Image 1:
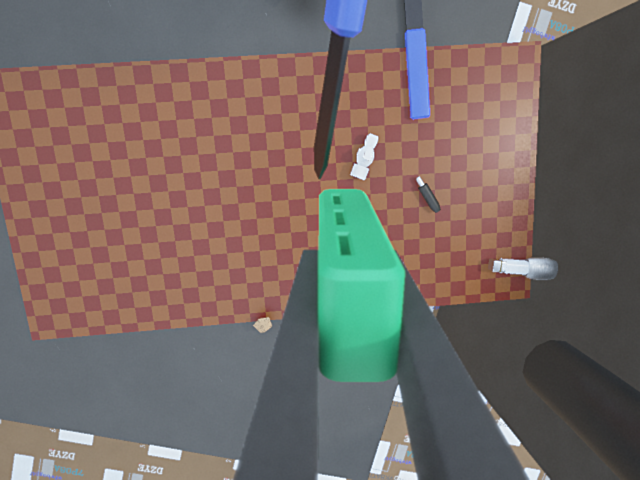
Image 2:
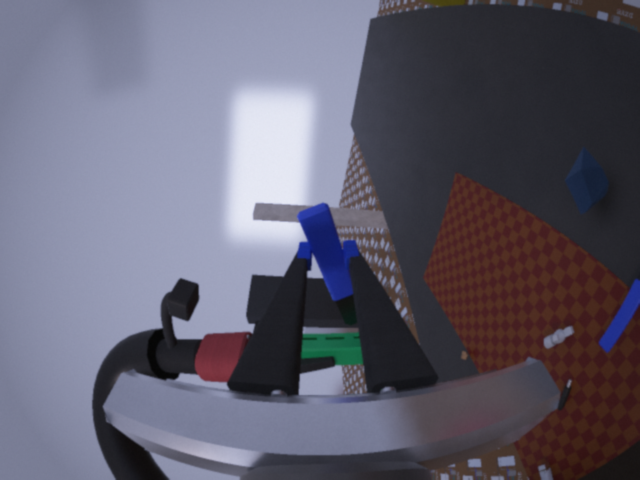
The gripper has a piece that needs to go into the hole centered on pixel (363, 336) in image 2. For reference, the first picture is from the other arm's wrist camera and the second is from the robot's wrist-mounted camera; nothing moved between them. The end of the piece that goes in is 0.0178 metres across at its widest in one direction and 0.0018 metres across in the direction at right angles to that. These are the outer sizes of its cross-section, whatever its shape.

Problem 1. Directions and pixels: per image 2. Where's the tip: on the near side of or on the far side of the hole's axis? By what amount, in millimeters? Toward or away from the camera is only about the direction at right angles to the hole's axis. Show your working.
Image 2: tip at [354, 323], hole at [363, 336]
Image 1: tip at [317, 174], hole at [336, 198]
Let g be the gap along the axis, d the offset away from image 2's camera, and s the offset to the right in image 2
s ≈ -10.0 mm
In image 2 it looks 12.0 mm out along the axis: 0.6 g + 0.8 d + 0.03 s = 12.0
In image 1 it looks 9.5 mm out along the axis: 0.97 g + 0.04 d + 0.23 s = 9.5
Solving: g = 11.9 mm, d = 6.5 mm
Final answer: 6.5 mm to the far side
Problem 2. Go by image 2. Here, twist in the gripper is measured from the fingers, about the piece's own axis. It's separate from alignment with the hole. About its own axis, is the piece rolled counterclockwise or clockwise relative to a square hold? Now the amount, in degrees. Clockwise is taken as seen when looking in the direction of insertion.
15 deg counterclockwise
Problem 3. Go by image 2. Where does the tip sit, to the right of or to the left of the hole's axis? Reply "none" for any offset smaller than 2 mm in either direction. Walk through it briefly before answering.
Tip at [354, 323], hole at [363, 336]
Gap along the axis ≈ 11.8 mm
Pushed straight in, it lands at [354, 330]
Its miss has a component of 9.7 px left
Scale that way ≈ 0.97 px/mm
Offset = 9.7 / 0.97 = 10.0 mm
Final answer: Left
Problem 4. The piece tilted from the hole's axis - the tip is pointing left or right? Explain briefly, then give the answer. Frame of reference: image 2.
Tip at [354, 323]
50 mm back along its center line: [344, 295]
If it were straight, that would be at [358, 287]
The difference has a component of 12.5 px left
At about 1.16 px/mm, that's 12.5 / 1.16 = 10.8 mm
Its rear end leans asin(10.8 / 50) = 12° that way, so its tip points right
Final answer: Right
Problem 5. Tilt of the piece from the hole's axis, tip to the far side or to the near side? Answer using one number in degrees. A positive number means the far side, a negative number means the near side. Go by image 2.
12
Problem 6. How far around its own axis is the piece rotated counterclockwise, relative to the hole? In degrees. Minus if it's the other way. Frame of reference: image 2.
13
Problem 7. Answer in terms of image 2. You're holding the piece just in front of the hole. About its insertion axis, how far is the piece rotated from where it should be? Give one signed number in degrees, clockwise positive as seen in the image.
-13°
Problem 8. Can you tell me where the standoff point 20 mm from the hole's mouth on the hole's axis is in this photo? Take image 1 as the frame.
[337, 151]
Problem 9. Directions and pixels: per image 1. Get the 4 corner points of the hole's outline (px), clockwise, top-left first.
[332, 193], [339, 193], [341, 204], [334, 204]
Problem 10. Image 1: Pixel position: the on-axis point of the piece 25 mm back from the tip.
[327, 112]
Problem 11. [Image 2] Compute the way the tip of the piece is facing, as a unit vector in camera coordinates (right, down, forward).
[0.28, 0.73, 0.63]
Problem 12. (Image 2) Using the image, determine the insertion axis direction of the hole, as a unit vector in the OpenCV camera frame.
[0.03, 0.85, 0.52]
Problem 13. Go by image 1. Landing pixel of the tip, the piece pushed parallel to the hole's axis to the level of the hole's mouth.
[317, 203]
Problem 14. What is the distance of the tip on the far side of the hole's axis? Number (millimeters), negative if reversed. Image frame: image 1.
-8.6
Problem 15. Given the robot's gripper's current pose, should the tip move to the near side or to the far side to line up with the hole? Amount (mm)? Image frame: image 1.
8.6 mm to the far side
